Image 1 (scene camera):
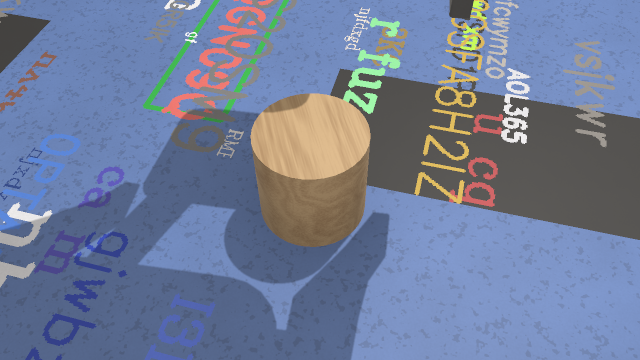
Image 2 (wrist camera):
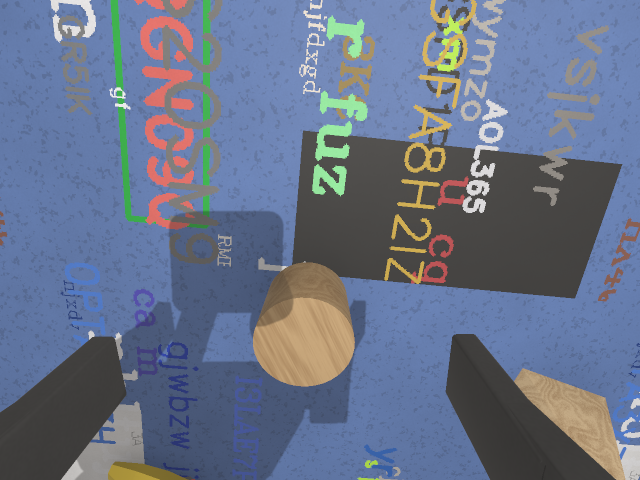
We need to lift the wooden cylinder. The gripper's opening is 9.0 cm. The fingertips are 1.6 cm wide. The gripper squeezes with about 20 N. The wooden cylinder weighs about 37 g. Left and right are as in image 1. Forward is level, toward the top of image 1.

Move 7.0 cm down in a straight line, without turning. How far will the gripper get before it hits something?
All the way
